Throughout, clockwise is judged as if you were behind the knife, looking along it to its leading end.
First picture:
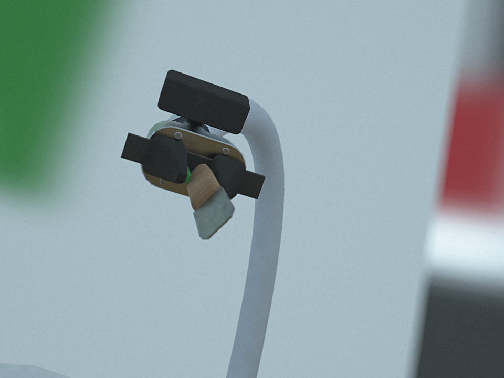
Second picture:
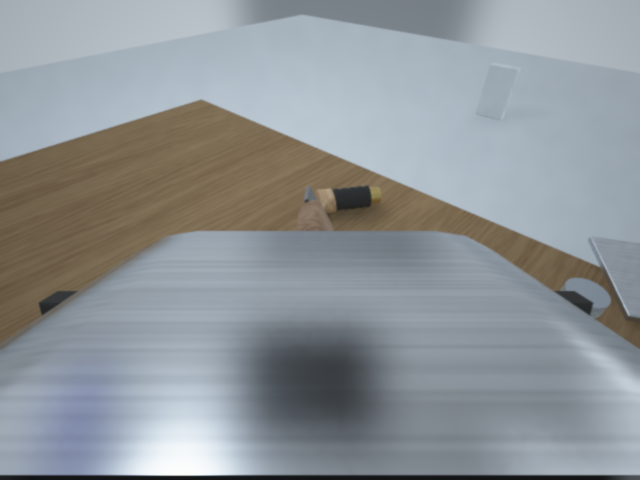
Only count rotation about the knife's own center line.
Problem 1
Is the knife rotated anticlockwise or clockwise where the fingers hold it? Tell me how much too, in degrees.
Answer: 28 deg anticlockwise

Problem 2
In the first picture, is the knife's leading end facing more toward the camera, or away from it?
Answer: toward
